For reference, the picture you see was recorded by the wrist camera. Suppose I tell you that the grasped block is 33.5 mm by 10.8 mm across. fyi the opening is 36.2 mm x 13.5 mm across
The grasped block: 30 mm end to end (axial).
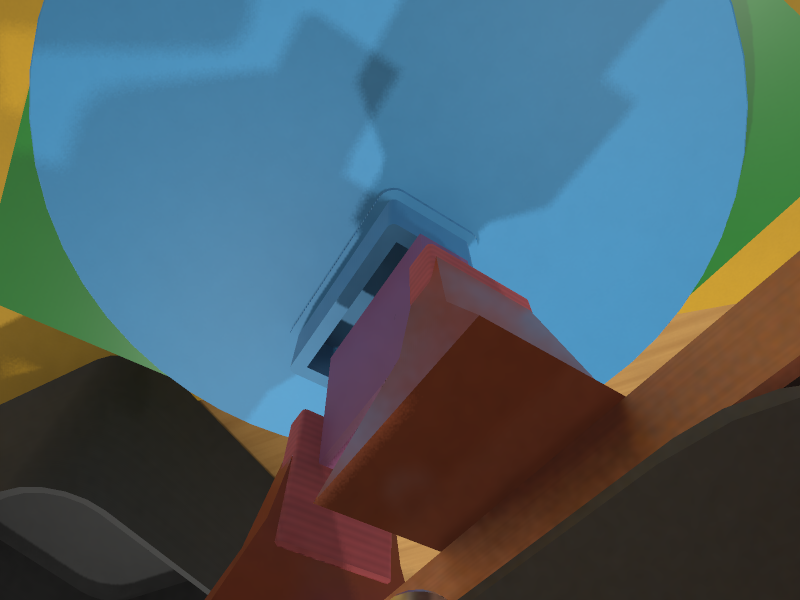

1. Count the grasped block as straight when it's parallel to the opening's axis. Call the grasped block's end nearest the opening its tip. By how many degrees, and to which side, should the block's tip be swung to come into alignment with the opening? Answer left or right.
2 degrees, right
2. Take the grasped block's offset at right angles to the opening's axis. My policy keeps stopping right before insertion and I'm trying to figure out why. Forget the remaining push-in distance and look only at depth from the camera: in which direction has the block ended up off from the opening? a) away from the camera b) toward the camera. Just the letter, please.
b
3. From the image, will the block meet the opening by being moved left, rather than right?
Yes
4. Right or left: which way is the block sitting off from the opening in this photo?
right
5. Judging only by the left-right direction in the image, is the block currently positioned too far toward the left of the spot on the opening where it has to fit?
No
